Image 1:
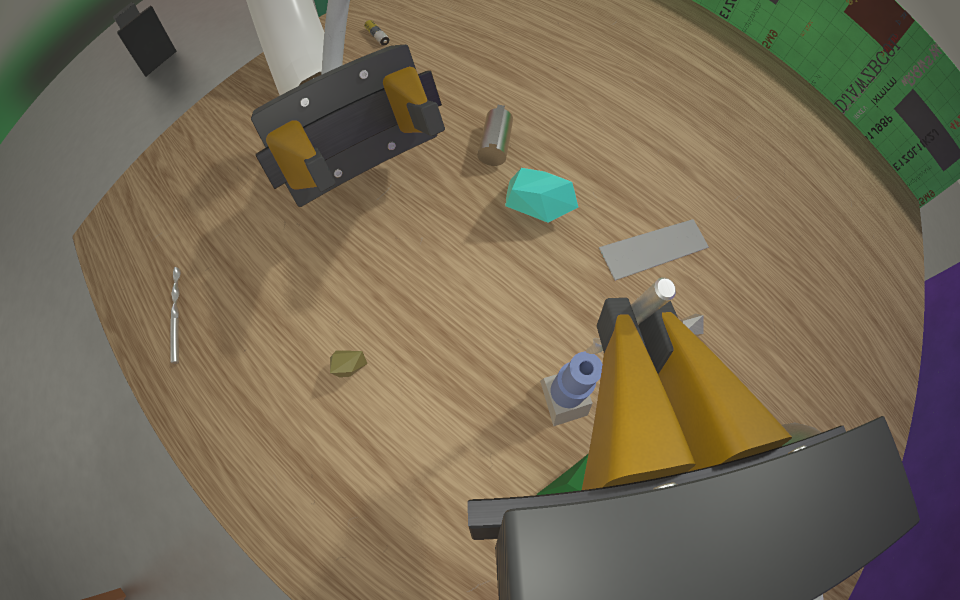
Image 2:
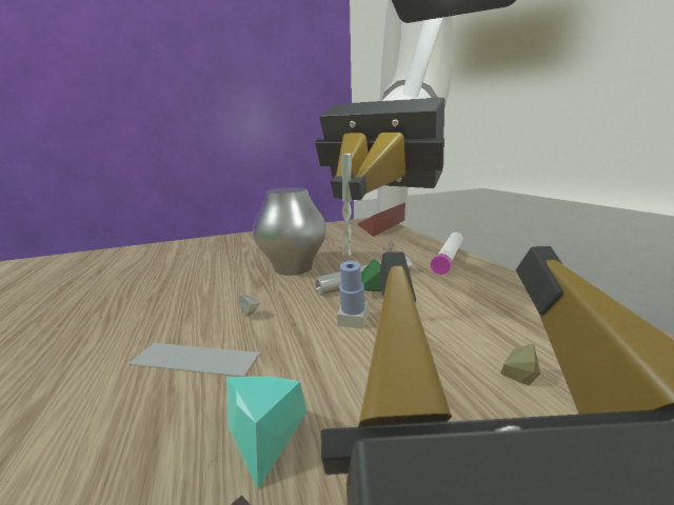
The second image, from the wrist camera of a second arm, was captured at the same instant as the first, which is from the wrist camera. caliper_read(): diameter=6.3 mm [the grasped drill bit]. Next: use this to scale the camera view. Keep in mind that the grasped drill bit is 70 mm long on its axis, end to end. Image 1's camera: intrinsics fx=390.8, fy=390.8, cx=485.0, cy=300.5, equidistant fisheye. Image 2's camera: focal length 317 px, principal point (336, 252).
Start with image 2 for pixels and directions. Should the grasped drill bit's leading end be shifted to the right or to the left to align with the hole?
right
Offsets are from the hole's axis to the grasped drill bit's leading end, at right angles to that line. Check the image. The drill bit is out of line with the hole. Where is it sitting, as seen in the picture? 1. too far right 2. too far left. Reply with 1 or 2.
2
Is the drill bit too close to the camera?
Yes.
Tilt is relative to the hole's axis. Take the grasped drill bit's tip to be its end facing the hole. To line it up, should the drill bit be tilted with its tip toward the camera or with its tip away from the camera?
Tilt it 7.5° with its tip away from the camera.
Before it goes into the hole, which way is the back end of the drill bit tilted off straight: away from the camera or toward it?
The back end is tilted 7.5° away from the camera.
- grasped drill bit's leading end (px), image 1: (592, 349)
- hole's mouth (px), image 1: (586, 367)
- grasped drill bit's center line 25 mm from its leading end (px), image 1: (611, 333)
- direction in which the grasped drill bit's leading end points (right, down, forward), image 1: [-0.02, 0.33, 0.94]
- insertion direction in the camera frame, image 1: [-0.01, 0.47, 0.88]
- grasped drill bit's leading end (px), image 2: (346, 254)
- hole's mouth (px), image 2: (350, 265)
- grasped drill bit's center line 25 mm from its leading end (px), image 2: (346, 220)
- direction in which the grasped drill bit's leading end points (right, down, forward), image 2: [0.01, 0.94, 0.34]
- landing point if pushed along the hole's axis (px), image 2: (347, 268)
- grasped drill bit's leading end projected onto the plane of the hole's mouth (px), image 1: (585, 358)
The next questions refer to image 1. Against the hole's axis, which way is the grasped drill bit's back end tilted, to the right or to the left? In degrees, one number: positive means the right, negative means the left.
0.5
